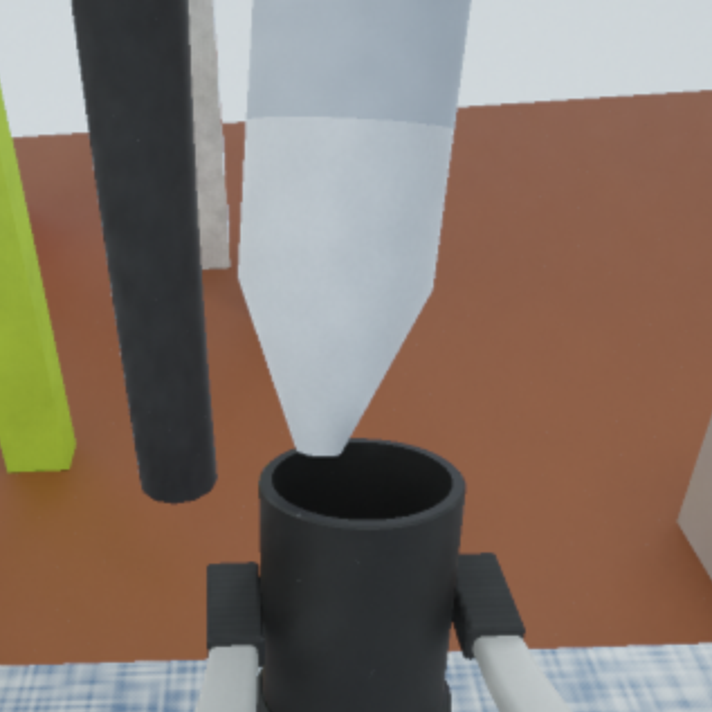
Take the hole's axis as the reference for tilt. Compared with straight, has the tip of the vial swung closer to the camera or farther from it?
closer

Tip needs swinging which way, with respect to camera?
Away from the camera.

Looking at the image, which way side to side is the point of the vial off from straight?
Left

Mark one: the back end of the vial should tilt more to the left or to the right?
left

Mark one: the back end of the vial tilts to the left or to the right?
right

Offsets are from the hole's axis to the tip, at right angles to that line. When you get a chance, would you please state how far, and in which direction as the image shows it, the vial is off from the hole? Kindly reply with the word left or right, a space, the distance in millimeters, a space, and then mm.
left 6.4 mm

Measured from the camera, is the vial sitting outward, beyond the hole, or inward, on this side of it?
Inward

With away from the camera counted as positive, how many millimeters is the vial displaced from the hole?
-2.1 mm

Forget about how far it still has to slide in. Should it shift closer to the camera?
No
